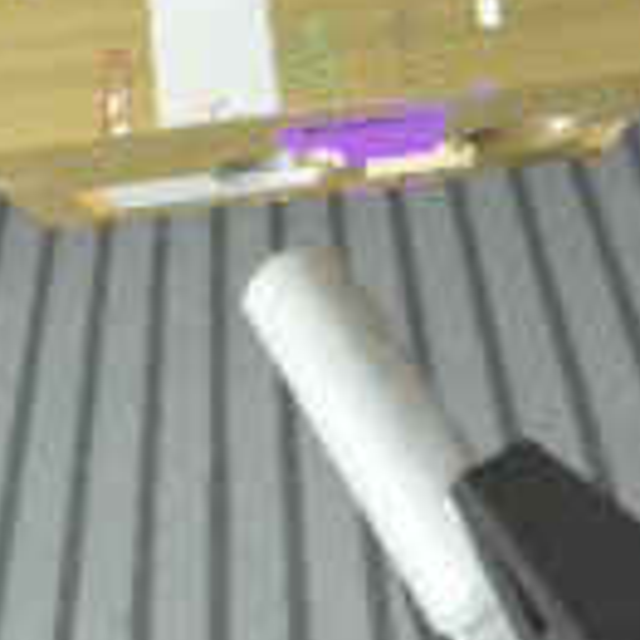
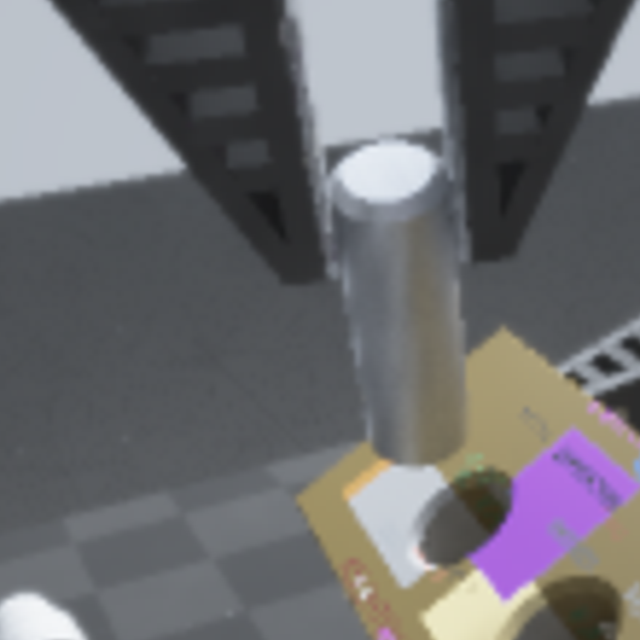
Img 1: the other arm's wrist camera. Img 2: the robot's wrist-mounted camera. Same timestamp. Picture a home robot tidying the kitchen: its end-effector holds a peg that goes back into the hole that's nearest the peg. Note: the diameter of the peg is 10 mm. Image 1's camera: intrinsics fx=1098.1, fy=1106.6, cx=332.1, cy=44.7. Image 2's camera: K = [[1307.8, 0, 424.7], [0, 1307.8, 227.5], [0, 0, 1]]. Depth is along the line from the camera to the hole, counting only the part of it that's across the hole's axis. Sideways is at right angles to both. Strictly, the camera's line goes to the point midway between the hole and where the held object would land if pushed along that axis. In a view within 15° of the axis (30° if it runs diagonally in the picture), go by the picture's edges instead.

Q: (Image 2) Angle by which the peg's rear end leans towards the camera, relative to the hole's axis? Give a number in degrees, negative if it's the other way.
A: 26
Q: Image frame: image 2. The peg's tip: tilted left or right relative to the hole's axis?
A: left
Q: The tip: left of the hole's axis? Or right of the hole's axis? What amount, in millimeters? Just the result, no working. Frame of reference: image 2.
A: right, 1.9 mm
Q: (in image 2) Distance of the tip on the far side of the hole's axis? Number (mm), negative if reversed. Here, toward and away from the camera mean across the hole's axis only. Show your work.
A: Image 2: tip at [419, 435], hole at [460, 517]
Image 1: tip at [285, 270], hole at [279, 168]
Let g be the gap along the axis, d the offset away from image 2's camera, and s the offset to the right in image 2
s ≈ 1.9 mm
In image 2 it looks 8.6 mm out along the axis: 0.84 g + 0.54 d = 8.6
In image 1 it looks -0.4 mm across the axis (right is positive): -1.0 d - 0.03 s = -0.4
Solving: g = 10.0 mm, d = 0.3 mm
=> 0.3
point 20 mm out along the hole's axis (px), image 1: [302, 384]
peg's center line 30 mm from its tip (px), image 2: [390, 199]
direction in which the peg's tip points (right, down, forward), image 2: [0.08, 0.75, 0.66]
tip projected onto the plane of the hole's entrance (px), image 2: [473, 504]
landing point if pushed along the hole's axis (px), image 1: [274, 164]
